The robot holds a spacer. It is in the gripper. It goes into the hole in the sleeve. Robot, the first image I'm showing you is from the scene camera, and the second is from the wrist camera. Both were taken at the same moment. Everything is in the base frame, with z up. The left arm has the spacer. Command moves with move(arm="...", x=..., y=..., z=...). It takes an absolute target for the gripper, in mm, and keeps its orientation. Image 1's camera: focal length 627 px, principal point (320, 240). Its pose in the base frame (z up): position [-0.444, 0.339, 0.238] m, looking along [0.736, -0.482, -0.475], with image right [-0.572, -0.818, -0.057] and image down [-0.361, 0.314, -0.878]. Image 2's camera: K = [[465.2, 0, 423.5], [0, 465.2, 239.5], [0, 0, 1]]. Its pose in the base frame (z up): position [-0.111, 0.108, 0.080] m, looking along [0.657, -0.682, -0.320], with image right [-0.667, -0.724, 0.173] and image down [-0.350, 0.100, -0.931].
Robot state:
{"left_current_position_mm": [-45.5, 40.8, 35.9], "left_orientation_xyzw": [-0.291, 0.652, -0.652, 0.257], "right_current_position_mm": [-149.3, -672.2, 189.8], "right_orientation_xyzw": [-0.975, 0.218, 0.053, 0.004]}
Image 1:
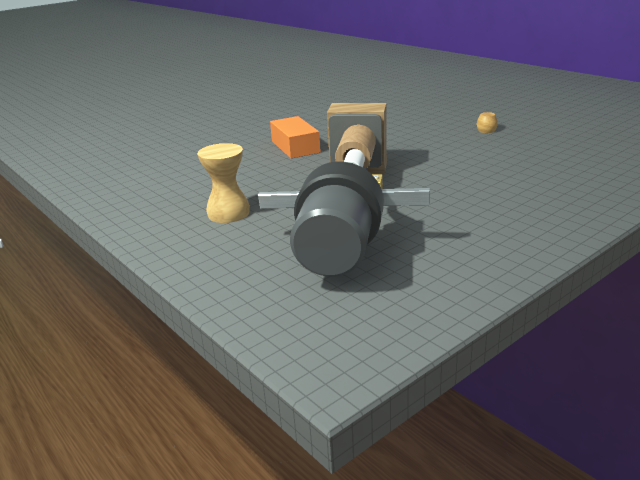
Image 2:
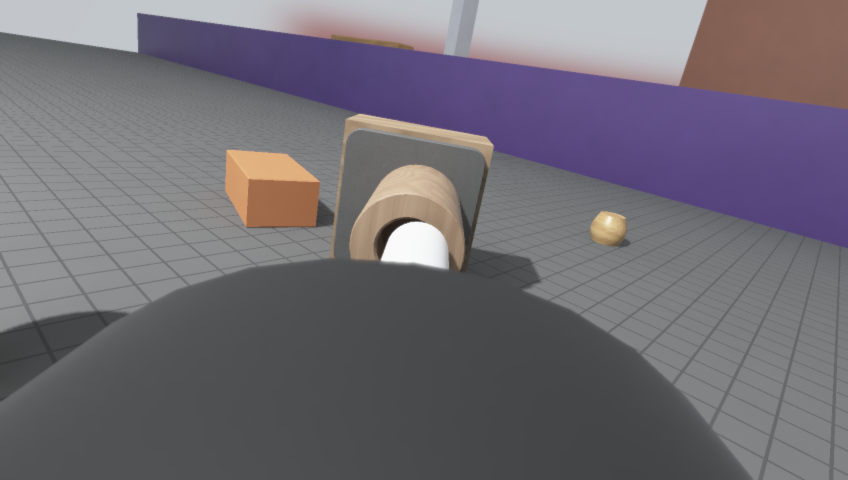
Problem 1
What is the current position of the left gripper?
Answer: [-45.5, 40.8, 35.9]

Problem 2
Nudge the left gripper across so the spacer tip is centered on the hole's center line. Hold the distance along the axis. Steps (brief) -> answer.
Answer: Now at [-45.5, 40.8, 35.9]
Move by [2.0, 2.0, -1.0]
x: -45.5 + 2.0 = -43.5
y: 40.8 + 2.0 = 42.8
z: 35.9 - 1.0 = 34.9
Final answer: move(arm="left", x=-43.5, y=42.8, z=34.9)

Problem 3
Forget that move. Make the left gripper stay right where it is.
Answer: move(arm="left", x=-45.5, y=40.8, z=35.9)
